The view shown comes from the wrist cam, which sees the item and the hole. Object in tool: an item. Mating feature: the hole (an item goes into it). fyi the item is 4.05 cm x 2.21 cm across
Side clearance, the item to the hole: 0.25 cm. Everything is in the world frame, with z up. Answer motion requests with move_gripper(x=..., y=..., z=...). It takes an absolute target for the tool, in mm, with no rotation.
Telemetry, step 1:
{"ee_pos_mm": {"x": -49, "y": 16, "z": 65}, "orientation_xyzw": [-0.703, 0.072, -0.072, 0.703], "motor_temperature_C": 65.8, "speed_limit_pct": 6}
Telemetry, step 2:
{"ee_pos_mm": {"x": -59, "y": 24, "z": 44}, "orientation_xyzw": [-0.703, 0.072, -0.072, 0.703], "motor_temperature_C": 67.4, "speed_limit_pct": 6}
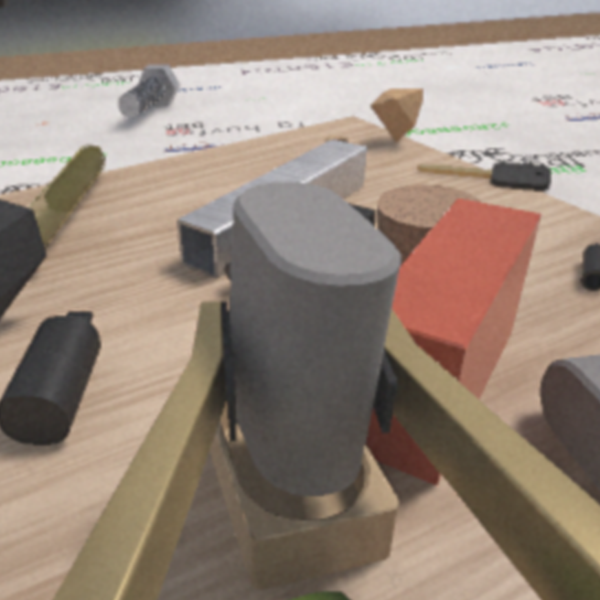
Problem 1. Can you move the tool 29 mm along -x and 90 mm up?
move_gripper(x=-88, y=24, z=134)
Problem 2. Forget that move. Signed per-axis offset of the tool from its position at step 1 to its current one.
{"x": -10, "y": 8, "z": -21}
